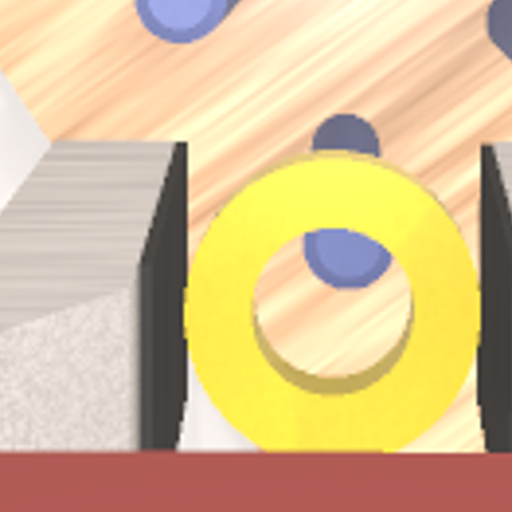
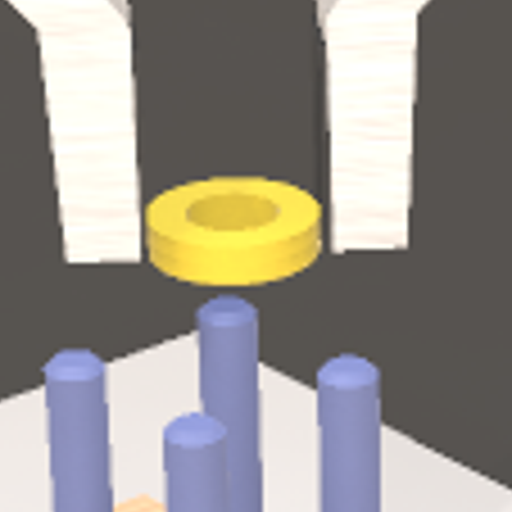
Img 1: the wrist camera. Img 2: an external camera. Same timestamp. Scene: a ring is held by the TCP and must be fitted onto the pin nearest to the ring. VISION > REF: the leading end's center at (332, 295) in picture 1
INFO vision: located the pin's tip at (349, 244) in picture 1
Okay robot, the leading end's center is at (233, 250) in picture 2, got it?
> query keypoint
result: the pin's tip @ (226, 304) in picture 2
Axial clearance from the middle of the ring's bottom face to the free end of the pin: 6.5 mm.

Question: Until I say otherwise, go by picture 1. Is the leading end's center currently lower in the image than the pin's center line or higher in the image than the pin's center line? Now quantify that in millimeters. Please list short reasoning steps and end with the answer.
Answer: Leading end at (332, 295), pin at (349, 244)
Gap along the axis ≈ 6.5 mm
Pushed straight on, it lands at (333, 278)
Its miss has a component of 34.2 px down in the image
Scale that way ≈ 12.37 px/mm
Offset = 34.2 / 12.37 = 2.8 mm
Answer: 2.8 mm lower

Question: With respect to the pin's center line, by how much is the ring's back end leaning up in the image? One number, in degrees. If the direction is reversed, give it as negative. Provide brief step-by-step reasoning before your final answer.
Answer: Leading end at (332, 295)
10 mm back along its center line: (332, 325)
If it were straight, that would be at (332, 325)
The difference has a component of 0.0 px up in the image
At about 13.95 px/mm, that's 0.0 / 13.95 = 0.0 mm
Its back end leans asin(0.0 / 10) = 0° that way
Answer: 0

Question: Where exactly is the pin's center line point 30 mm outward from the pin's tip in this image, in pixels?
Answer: (352, 330)

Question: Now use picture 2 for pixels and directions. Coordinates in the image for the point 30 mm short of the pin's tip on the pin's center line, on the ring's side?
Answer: (218, 89)

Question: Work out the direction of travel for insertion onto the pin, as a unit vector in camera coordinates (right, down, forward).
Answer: [0.01, 0.87, 0.50]

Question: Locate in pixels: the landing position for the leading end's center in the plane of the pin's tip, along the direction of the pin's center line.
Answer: (235, 295)
